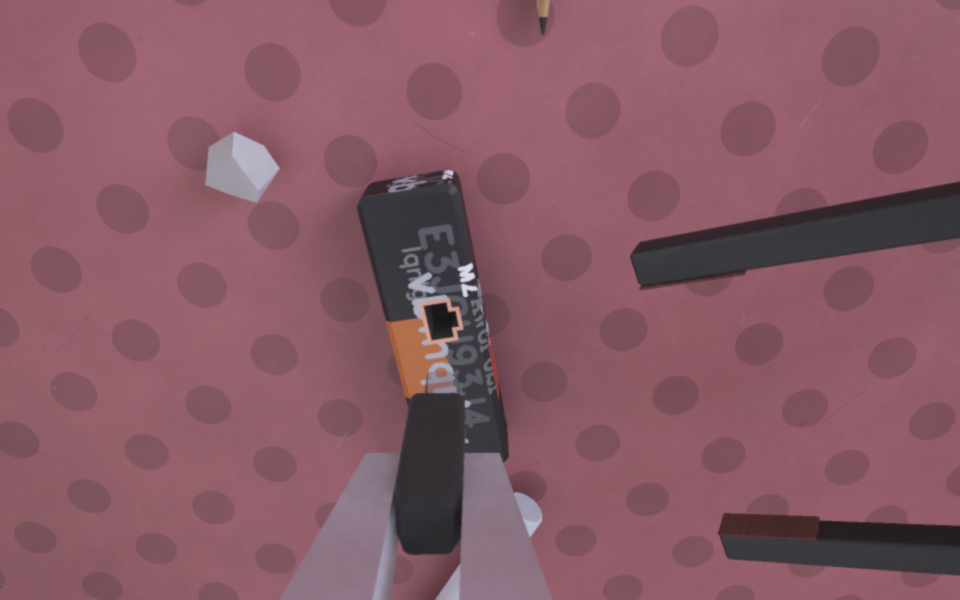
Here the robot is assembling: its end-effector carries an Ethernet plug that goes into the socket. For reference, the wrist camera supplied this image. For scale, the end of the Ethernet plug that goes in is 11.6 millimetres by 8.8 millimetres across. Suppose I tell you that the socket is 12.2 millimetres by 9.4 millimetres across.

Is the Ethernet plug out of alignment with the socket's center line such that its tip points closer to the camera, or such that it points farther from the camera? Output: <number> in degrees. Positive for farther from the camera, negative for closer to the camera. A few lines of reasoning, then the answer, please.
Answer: If it were straight, the Ethernet plug would be seen about 32° from end-on
It's seen about 27° from end-on
Its back end leans 32 - 27 = 5° closer to the camera, so its tip points farther from the camera
Answer: 5
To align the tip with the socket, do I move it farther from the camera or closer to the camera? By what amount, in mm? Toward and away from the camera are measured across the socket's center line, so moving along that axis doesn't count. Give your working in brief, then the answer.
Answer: Tip at (440, 391), socket at (438, 321)
Gap along the axis ≈ 35.8 mm
Pushed straight in, it lands at (446, 328)
Its miss has a component of 6.1 px farther from the camera
Scale that way ≈ 2.9 px/mm
Offset = 6.1 / 2.9 = 2.1 mm
Answer: 2.1 mm closer
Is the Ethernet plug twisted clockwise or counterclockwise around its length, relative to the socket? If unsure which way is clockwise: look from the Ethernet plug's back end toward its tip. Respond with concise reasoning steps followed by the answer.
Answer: Across its tip, its midline runs from (423, 391) to (457, 390)
Matched to the socket, that would run from (423, 393) to (456, 388)
So it's rolled about 10° clockwise
Answer: clockwise
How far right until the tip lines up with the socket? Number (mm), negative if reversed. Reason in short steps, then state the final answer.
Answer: Tip at (440, 391), socket at (438, 321)
Gap along the axis ≈ 35.8 mm
Pushed straight in, it lands at (446, 328)
Its miss has a component of 8.5 px right
Scale that way ≈ 3.26 px/mm
Offset = 8.5 / 3.26 = 2.6 mm
Answer: -2.6
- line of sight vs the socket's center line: 27°
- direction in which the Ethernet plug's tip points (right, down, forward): [-0.01, -0.34, 0.94]
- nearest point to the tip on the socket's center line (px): (431, 383)
